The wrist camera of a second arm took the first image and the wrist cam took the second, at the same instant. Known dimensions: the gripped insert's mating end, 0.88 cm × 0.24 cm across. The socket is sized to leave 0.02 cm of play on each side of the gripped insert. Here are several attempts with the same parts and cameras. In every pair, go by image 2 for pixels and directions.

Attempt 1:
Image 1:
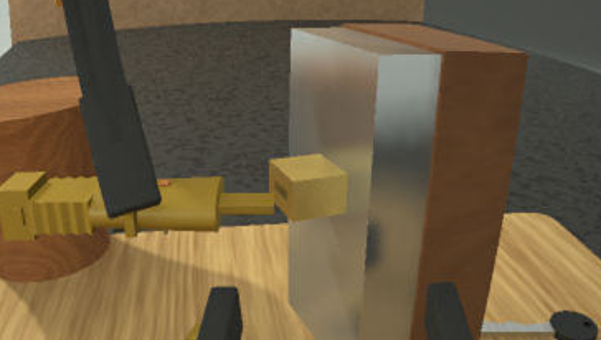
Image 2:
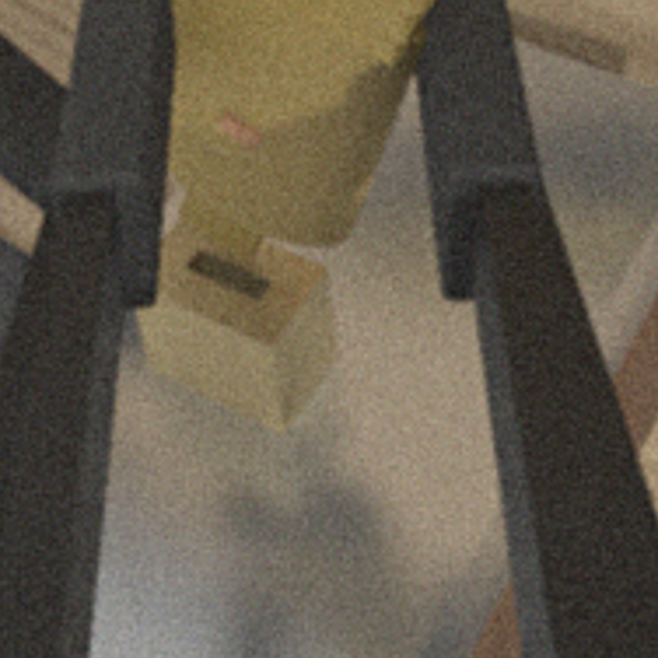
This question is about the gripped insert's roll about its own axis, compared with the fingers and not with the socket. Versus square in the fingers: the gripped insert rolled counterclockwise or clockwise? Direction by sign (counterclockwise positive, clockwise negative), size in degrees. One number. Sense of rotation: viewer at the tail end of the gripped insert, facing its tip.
-32.0
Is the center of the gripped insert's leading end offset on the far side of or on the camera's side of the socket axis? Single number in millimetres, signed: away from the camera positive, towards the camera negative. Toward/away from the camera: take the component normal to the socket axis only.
3
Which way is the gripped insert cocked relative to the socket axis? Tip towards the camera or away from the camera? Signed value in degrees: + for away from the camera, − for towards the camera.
14.7
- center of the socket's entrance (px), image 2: [228, 274]

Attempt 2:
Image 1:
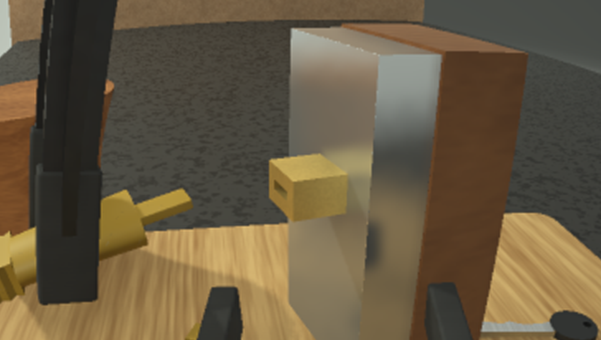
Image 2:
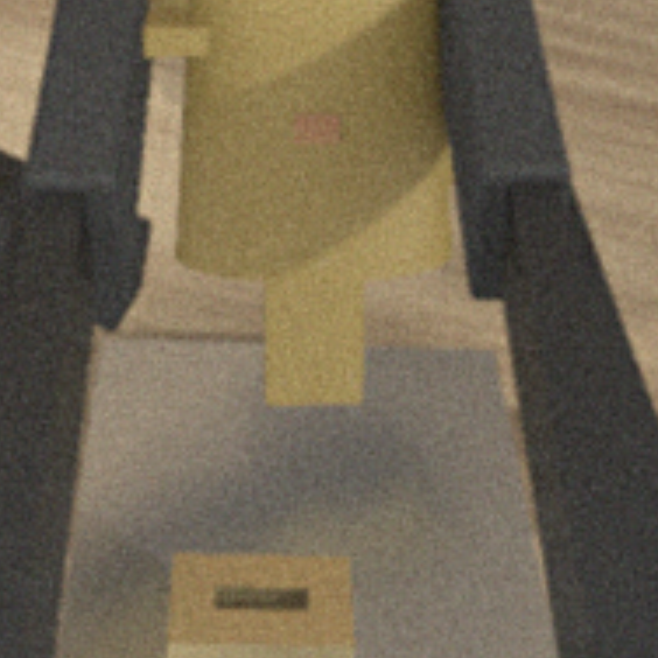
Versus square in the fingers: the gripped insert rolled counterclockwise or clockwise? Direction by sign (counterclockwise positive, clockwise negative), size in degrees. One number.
1.0
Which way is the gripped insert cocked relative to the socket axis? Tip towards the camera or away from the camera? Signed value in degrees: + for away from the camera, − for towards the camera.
-9.6
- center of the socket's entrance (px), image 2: [261, 598]

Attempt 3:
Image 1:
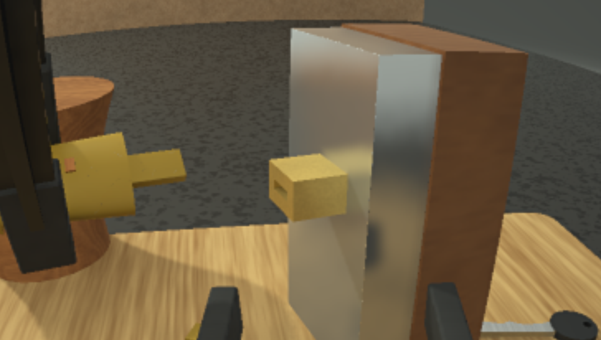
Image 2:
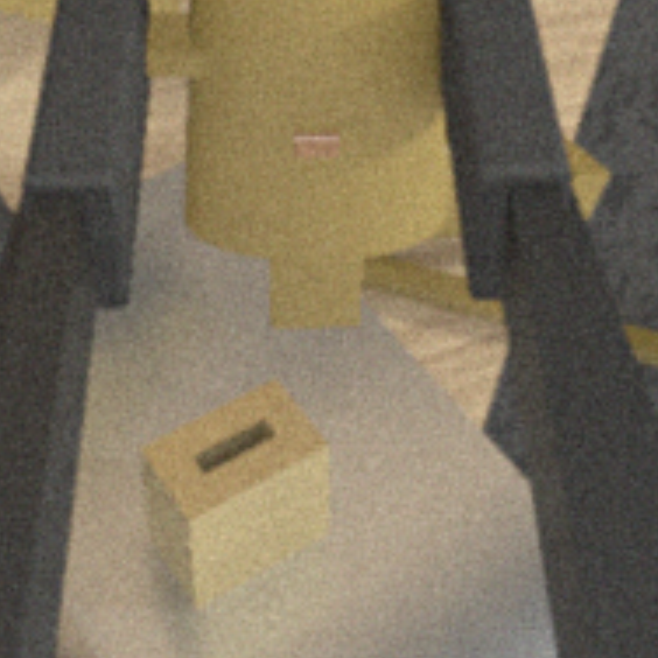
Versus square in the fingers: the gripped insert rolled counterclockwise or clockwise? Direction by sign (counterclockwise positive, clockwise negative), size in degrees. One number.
0.0
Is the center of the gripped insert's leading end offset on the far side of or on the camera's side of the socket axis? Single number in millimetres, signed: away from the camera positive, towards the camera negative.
-5
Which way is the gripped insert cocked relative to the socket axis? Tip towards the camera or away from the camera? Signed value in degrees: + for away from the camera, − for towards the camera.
0.8
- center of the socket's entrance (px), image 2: [234, 446]

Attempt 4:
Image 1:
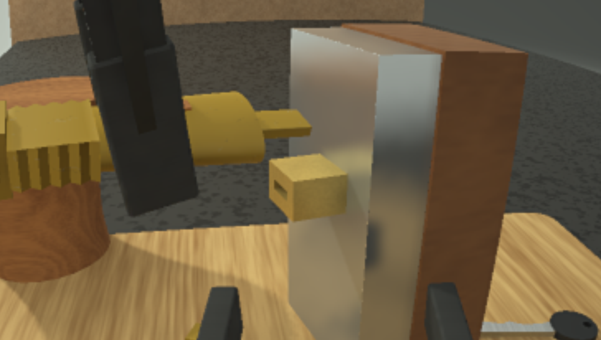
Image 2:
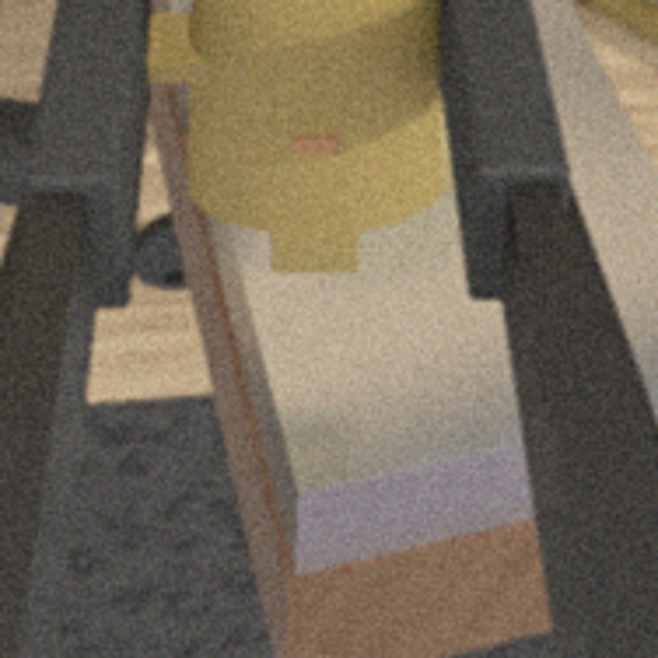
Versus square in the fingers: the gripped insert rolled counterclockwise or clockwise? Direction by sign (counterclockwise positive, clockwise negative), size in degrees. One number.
-0.1
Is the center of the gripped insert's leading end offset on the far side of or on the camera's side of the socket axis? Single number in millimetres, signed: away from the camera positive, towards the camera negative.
-26
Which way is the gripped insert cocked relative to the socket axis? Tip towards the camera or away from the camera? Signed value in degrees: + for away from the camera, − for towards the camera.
3.9
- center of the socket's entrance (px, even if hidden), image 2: [393, 82]

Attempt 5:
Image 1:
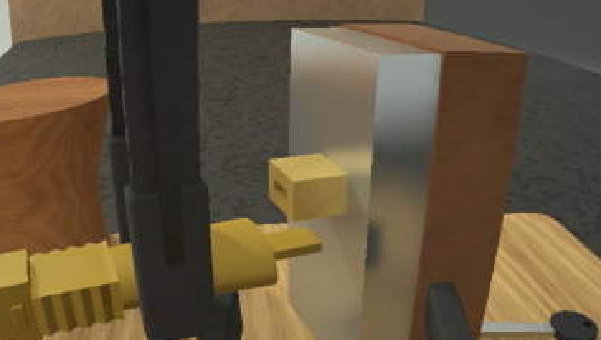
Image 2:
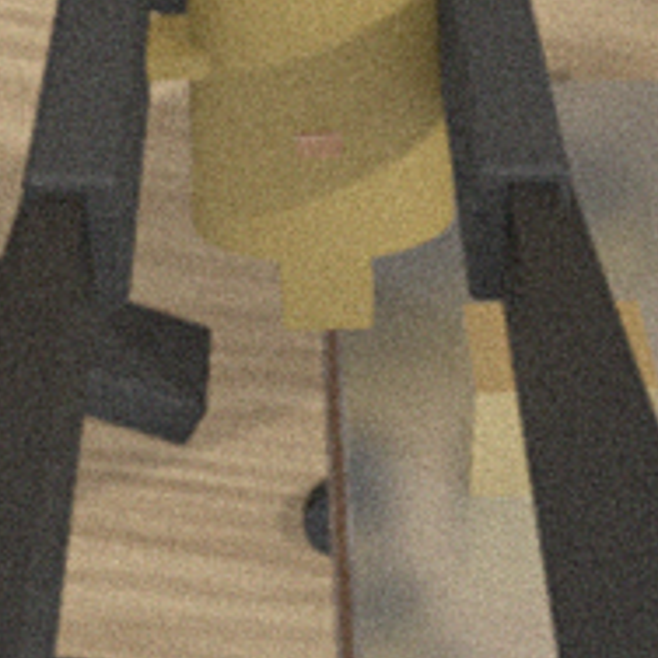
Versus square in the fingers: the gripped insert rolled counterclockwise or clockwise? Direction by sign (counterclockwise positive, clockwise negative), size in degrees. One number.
0.0
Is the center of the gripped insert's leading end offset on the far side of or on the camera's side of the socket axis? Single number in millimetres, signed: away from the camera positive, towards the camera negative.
1
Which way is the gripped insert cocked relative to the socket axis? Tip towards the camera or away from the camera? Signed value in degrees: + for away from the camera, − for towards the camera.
0.5
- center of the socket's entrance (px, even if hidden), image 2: [559, 345]

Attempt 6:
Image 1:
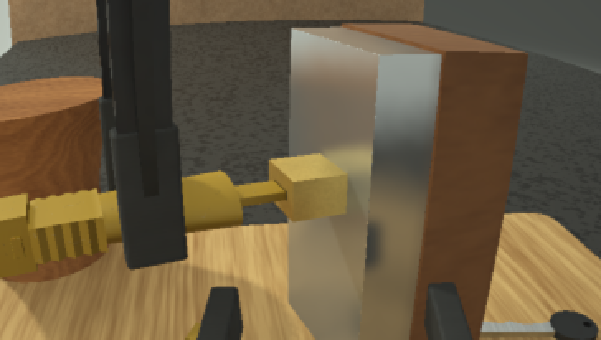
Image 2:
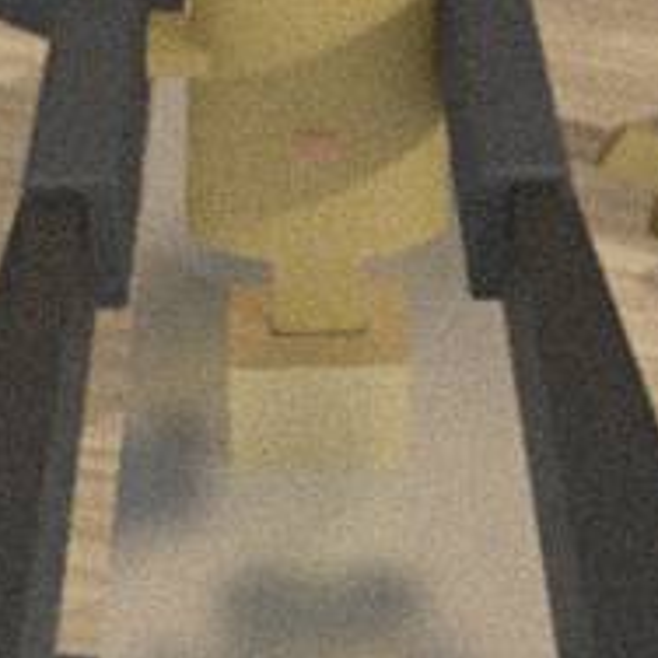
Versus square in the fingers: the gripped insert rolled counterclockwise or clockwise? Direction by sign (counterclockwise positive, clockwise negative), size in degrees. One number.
0.0
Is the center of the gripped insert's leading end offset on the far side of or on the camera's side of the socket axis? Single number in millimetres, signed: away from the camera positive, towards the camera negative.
0
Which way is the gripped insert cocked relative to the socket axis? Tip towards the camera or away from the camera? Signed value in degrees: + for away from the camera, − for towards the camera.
0.0
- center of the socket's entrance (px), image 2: [318, 323]
